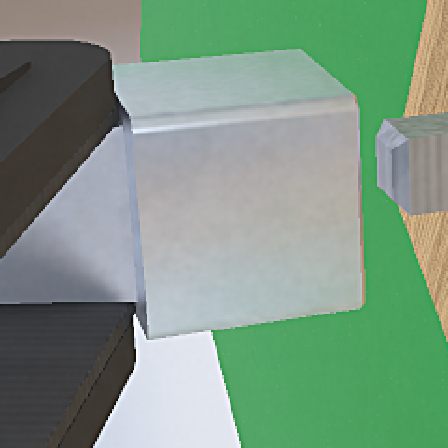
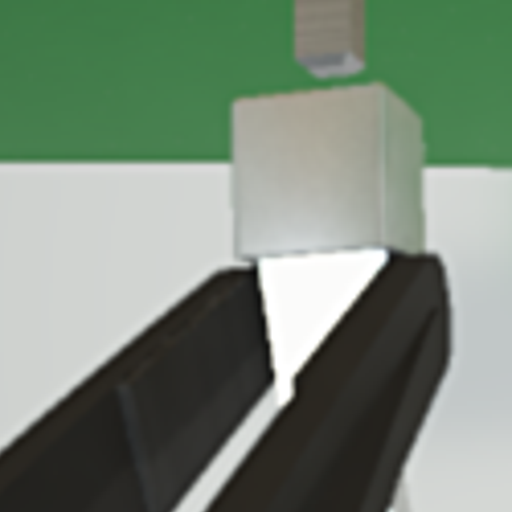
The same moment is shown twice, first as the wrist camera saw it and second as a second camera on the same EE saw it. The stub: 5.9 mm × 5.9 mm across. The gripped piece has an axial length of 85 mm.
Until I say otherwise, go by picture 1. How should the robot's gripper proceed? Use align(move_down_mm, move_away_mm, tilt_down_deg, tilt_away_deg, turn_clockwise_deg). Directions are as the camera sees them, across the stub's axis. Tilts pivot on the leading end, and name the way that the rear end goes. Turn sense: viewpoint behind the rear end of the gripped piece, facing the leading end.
align(0.0, 0.0, 0, 0, 0)
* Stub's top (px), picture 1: [384, 168]
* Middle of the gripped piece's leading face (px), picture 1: [332, 174]
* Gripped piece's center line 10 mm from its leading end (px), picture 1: [196, 190]
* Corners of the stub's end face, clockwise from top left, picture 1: [375, 136], [391, 150], [392, 200], [377, 185]
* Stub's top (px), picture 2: [330, 71]
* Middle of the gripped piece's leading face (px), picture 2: [330, 109]
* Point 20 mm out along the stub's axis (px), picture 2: [334, 267]
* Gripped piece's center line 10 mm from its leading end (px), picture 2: [332, 207]
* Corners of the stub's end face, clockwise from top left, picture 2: [306, 68], [342, 64], [353, 74], [318, 77]
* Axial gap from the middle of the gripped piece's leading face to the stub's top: 4 mm
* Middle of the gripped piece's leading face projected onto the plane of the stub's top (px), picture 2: [330, 71]
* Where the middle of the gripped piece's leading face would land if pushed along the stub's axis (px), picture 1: [384, 168]
